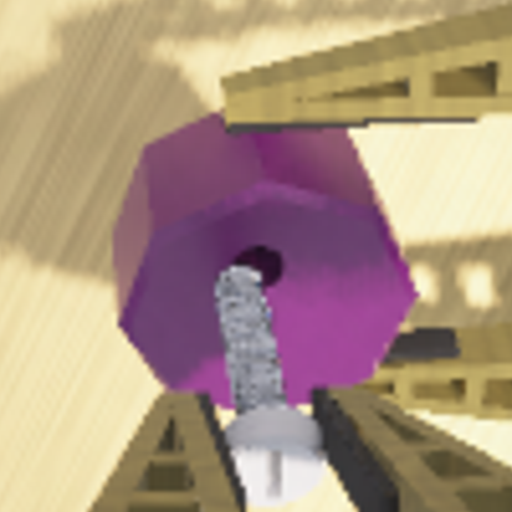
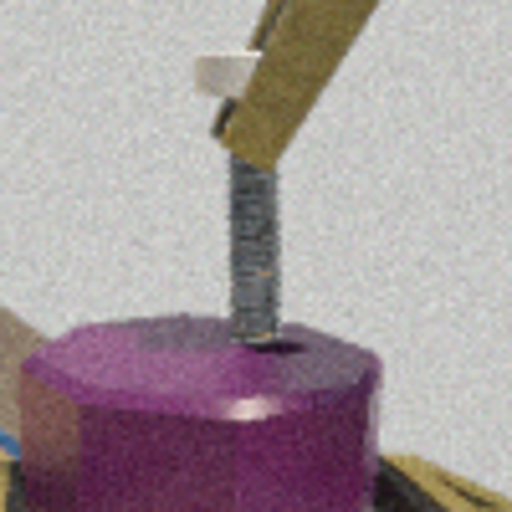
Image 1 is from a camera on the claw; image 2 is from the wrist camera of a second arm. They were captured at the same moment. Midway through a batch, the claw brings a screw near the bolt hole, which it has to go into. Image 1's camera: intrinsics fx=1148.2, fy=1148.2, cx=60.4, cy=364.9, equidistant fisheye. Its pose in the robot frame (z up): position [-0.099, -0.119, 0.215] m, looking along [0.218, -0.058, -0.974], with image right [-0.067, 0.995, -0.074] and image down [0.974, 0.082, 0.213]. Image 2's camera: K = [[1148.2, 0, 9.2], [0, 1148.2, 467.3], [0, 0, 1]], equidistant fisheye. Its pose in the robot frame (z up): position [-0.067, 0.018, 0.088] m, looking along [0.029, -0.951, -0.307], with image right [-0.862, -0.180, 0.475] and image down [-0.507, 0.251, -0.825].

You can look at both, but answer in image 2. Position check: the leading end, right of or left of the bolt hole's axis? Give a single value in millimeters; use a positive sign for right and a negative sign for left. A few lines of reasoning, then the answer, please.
Leading end at (255,338), bolt hole at (276,346)
Gap along the axis ≈ 0.3 mm
Pushed straight in, it lands at (255,340)
Its miss has a component of 21.2 px left
Scale that way ≈ 9.25 px/mm
Offset = 21.2 / 9.25 = 2.3 mm
=> -2.3
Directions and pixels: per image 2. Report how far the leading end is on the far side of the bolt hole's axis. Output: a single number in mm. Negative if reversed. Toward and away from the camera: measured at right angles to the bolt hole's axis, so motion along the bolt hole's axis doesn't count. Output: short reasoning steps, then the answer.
Image 2: leading end at (255,338), bolt hole at (276,346)
Image 1: leading end at (237,283), bolt hole at (258,268)
Let g be the gap along the axis, d the offset away from image 2's camera, and s the offset to the right in image 2
s ≈ -2.3 mm
In image 2 it looks 0.8 mm out along the axis: 0.97 g + 0.24 d = 0.8
In image 1 it looks -2.9 mm across the axis (right is positive): -0.94 d + 0.34 s = -2.9
Solving: g = 0.3 mm, d = 2.3 mm
=> 2.3
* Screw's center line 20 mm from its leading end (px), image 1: (260,400)
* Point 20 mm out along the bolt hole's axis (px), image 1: (281,379)
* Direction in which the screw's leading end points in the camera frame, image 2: [0.06, 0.93, 0.35]
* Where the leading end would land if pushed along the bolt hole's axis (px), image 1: (237,282)
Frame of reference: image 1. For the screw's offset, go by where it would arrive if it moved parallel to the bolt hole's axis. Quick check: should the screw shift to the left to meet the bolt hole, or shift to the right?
It should shift to the right.
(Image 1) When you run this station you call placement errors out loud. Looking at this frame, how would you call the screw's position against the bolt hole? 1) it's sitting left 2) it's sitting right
1
